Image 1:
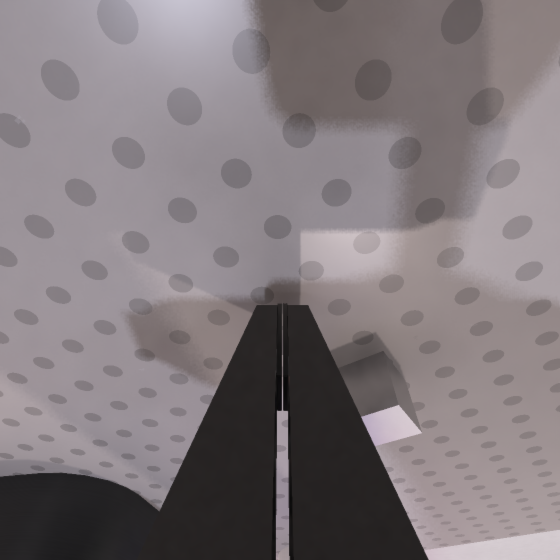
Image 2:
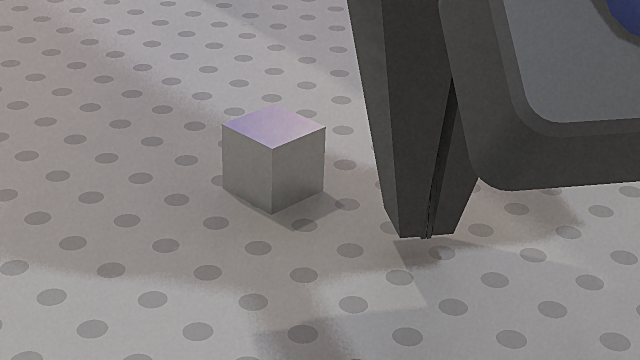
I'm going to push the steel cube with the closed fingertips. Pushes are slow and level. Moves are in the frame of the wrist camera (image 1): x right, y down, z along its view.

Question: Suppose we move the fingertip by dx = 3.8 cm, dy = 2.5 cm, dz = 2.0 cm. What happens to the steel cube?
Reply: It slides, and turns clockwise by about 35° (seen from above).
